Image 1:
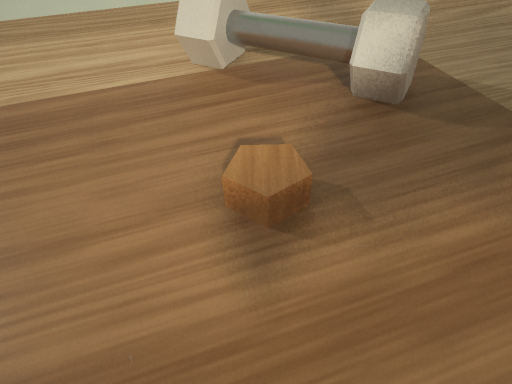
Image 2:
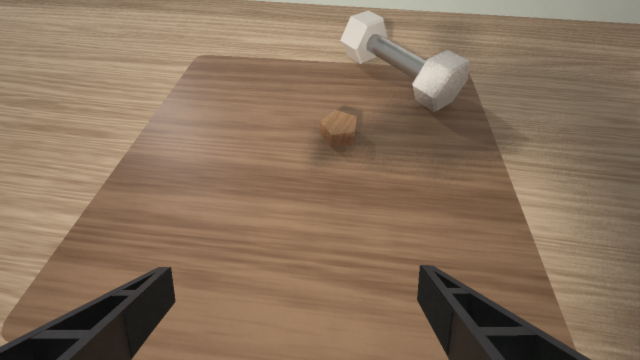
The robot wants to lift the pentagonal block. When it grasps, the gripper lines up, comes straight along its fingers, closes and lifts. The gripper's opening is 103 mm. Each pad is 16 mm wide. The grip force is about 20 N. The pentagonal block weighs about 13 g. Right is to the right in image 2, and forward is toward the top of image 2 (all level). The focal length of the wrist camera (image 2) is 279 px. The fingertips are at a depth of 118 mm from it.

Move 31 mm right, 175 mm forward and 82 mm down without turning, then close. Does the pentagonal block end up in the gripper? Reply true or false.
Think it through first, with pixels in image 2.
Open fingertips: (290, 136) and (389, 136)
Their height above the table: 20 mm
Way in: clear.
Between the pads: nothing. They close 3 mm short of it.
Answer: false
